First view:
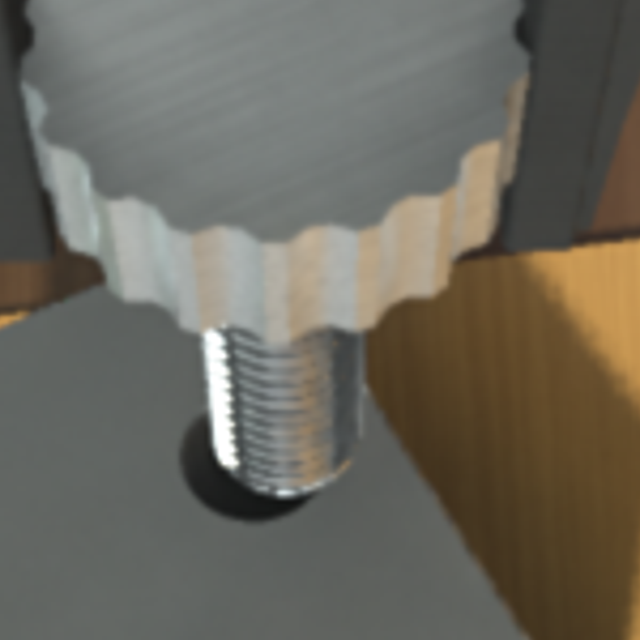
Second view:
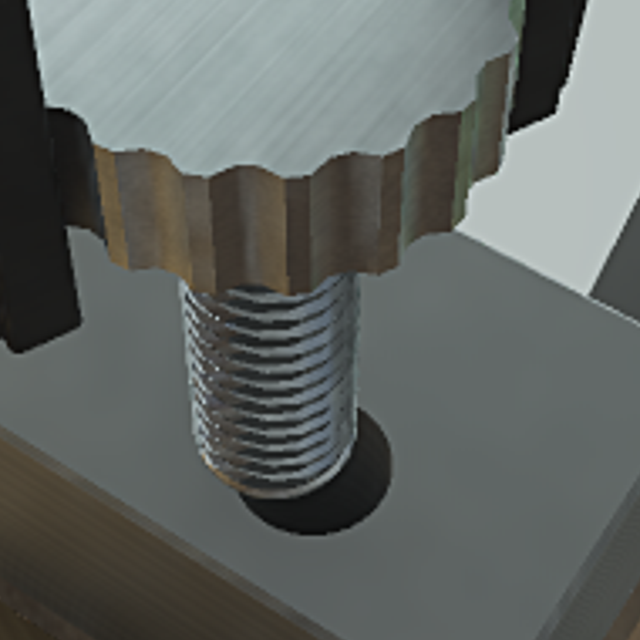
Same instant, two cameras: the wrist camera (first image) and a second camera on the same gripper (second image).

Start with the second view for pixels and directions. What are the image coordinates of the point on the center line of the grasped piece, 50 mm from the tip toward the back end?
(262,82)

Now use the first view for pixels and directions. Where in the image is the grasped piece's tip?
(287,429)

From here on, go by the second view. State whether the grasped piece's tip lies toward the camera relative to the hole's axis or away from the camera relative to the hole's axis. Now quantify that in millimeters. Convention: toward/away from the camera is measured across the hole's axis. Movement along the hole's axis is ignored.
Toward, 1 mm

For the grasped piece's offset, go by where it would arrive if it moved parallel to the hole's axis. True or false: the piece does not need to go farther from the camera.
False

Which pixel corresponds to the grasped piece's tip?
(275,432)

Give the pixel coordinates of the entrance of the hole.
(312,463)

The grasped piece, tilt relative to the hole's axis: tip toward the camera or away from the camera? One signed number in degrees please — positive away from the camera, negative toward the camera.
-1

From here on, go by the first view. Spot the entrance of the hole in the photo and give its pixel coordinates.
(255,454)

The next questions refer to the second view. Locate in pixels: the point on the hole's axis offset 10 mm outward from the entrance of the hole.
(312,411)

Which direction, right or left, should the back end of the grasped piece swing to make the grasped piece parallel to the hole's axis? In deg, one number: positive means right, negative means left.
0

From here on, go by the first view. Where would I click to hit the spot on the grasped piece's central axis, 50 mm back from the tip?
(277,129)

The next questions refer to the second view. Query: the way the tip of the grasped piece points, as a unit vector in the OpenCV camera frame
[0.01, 0.64, 0.77]

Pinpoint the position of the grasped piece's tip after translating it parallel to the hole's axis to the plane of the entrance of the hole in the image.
(276,469)

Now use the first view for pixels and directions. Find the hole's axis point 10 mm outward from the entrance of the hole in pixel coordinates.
(252,406)

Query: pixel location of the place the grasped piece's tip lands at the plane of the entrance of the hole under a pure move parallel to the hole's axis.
(287,463)

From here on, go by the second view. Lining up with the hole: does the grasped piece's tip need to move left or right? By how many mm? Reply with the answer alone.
Right, 4 mm

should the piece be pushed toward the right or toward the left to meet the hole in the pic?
toward the right

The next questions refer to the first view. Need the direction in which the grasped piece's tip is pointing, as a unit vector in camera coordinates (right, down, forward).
[0.01, 0.59, 0.81]

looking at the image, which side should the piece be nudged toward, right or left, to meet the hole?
left
